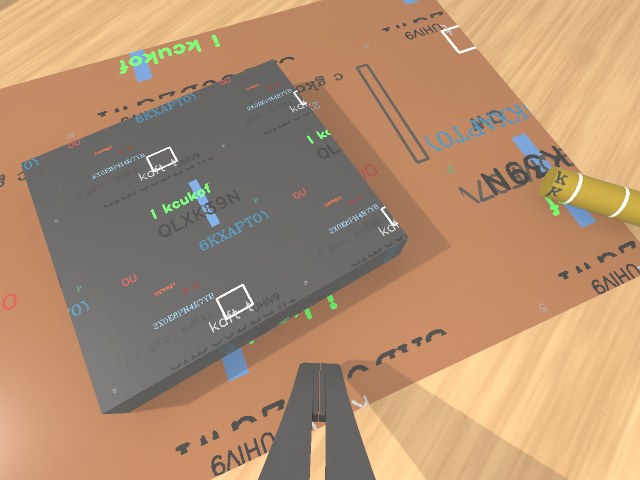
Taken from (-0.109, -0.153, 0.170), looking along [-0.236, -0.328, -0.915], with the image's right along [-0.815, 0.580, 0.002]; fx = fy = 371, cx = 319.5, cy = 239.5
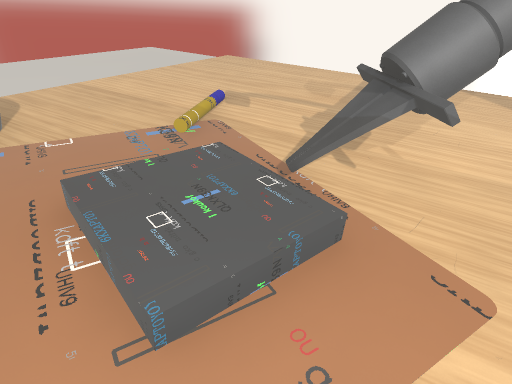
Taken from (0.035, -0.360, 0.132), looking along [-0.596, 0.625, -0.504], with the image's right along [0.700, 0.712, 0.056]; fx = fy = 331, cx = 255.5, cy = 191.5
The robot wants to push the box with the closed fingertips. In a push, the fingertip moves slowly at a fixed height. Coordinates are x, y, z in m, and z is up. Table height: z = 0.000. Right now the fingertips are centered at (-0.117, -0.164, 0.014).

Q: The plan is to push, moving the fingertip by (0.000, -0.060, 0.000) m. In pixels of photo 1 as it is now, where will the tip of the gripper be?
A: (243, 252)

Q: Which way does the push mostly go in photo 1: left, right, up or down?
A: up

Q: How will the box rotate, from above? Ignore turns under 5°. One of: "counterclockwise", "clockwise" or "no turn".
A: no turn
